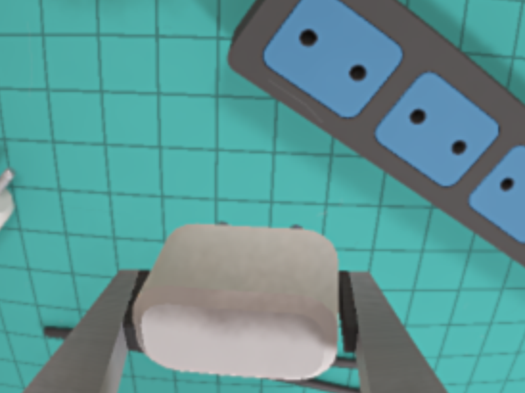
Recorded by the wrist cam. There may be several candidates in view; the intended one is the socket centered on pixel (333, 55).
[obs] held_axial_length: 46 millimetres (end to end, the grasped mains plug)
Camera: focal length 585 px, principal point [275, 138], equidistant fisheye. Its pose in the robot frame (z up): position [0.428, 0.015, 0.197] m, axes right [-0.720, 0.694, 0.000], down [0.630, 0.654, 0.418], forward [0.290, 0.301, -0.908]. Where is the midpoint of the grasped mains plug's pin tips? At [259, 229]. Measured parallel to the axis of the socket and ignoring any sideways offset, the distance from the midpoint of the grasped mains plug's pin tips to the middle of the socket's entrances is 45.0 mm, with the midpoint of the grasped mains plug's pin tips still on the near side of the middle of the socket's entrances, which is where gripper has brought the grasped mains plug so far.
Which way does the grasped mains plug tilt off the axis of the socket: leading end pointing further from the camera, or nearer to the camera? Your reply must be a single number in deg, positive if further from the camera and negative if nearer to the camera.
5
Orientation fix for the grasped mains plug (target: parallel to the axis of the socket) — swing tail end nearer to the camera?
No
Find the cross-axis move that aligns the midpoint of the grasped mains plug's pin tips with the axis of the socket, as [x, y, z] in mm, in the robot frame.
[-38.3, -8.3, 0.0]
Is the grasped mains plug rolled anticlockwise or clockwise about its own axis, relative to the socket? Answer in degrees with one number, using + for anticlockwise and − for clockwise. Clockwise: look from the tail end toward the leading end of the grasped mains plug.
35
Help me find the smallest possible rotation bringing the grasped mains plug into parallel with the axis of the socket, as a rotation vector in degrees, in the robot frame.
[-7, 0, 0]
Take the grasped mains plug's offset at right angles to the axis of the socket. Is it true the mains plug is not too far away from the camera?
No
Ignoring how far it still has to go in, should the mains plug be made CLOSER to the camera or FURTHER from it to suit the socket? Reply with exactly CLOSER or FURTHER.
CLOSER
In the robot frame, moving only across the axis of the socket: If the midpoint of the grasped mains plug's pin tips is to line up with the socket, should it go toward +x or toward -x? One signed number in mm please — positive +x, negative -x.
-38
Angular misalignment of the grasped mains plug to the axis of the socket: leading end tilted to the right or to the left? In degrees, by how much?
Right, 5°
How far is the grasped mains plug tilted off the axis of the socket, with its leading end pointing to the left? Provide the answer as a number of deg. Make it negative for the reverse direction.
-5
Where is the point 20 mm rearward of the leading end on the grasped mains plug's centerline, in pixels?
[248, 271]
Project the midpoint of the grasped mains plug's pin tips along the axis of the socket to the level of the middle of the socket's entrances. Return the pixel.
[262, 152]
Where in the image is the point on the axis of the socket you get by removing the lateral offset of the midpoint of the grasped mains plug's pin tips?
[351, 111]
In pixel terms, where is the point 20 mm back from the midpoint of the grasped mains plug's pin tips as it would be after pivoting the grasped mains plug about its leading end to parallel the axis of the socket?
[256, 277]
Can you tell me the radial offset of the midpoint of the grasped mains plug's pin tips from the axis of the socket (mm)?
39 mm
